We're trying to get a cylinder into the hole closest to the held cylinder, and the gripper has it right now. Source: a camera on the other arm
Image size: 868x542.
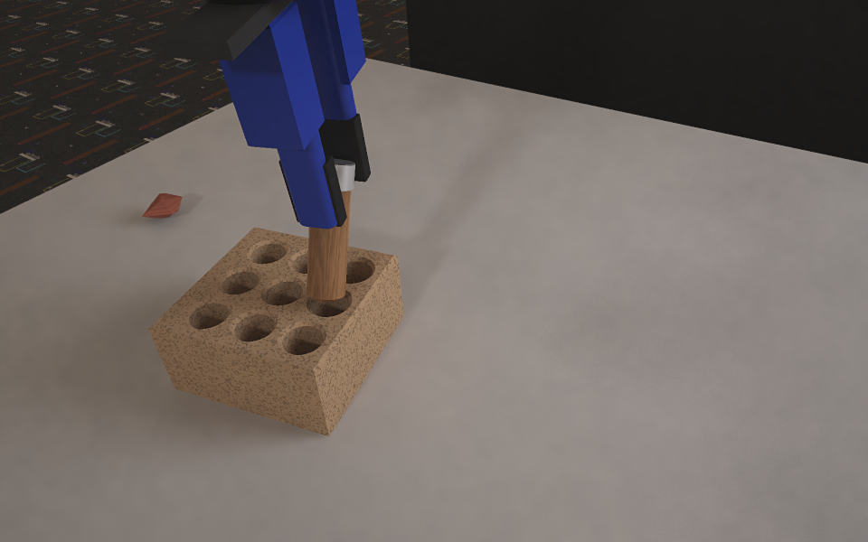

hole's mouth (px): (329, 301)
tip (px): (325, 296)
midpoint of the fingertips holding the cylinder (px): (335, 196)
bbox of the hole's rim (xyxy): [310, 289, 348, 314]
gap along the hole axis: 2.9 mm
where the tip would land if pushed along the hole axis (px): (326, 301)

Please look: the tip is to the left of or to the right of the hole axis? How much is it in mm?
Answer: left, 1.2 mm

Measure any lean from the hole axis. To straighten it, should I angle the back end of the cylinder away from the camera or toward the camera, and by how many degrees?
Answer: Toward the camera, 18 degrees

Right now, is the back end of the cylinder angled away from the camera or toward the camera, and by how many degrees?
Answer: Away from the camera, 18 degrees

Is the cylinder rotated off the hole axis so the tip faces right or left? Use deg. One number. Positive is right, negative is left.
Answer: -13

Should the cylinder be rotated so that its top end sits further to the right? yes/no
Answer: no
